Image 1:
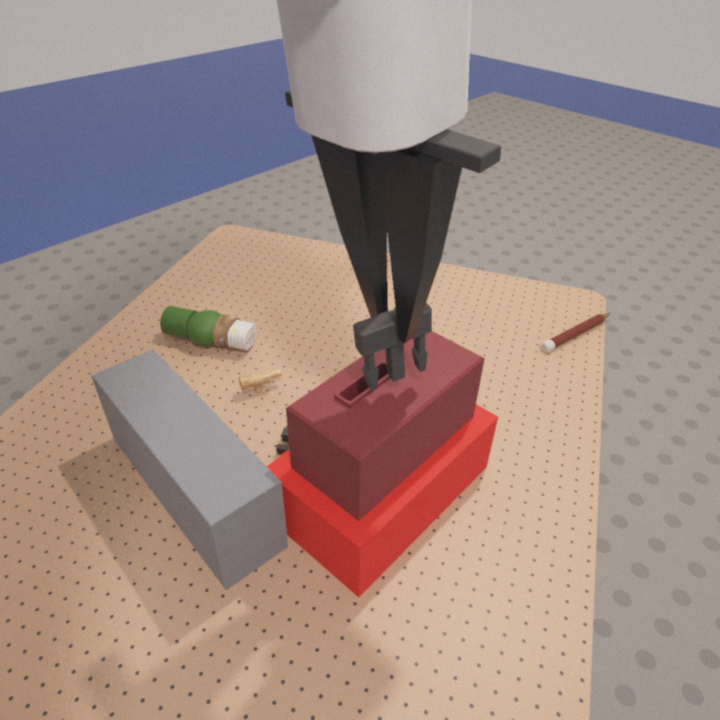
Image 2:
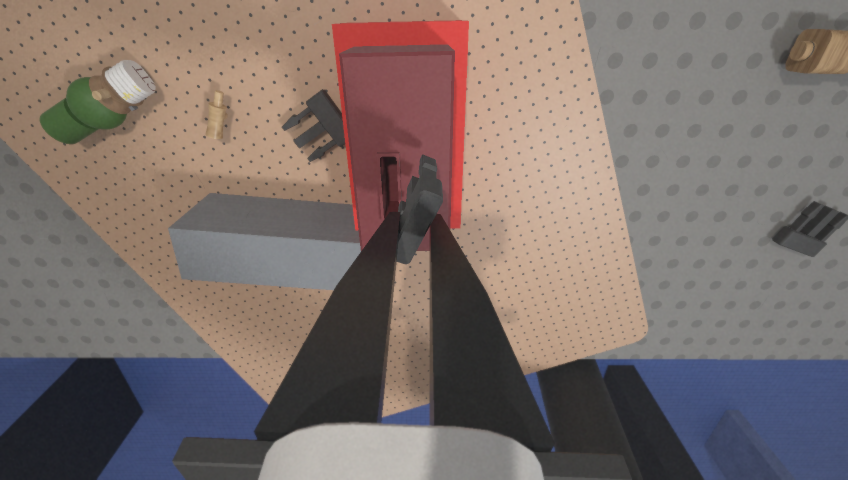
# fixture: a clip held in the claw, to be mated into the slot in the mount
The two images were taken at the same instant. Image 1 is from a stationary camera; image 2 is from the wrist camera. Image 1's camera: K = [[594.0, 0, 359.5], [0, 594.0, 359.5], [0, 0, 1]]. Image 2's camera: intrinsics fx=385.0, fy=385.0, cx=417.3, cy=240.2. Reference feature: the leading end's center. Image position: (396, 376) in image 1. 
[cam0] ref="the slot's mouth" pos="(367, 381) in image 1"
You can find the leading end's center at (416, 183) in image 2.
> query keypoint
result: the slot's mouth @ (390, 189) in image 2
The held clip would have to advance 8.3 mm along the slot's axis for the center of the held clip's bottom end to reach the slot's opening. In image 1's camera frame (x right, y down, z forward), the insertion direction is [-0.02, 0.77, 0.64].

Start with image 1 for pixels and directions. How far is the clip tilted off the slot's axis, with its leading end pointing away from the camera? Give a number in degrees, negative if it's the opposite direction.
5
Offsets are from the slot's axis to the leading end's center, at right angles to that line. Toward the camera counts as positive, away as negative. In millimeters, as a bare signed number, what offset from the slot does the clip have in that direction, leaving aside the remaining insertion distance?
4
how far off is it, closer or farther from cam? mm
closer, 4 mm
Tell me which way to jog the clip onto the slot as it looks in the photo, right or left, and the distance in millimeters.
Left, 15 millimeters
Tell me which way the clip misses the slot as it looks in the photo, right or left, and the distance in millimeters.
Right, 15 millimeters
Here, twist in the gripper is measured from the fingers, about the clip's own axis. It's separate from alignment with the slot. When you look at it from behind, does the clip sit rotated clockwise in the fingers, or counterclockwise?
clockwise
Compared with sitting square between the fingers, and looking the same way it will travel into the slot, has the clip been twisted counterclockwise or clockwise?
clockwise
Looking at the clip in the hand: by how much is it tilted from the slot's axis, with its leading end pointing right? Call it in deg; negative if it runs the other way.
5
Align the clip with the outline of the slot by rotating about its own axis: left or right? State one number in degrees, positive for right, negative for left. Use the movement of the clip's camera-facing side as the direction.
24
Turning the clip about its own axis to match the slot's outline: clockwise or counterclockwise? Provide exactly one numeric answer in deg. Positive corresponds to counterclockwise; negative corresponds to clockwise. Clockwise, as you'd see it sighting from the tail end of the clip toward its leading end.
24
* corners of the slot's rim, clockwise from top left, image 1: (337, 394), (383, 362), (394, 368), (349, 401)
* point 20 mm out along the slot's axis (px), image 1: (367, 352)
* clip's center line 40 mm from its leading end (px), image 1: (392, 318)
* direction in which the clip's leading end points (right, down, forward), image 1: [0.08, 0.72, 0.69]
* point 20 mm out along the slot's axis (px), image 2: (387, 205)
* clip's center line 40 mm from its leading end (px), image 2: (414, 229)
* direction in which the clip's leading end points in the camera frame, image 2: [0.02, -0.61, 0.79]
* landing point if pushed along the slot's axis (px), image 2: (416, 177)
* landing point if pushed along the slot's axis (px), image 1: (395, 387)
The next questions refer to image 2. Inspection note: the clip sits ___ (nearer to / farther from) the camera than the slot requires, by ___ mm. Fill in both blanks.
Nearer to, 8 mm
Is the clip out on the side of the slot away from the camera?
No
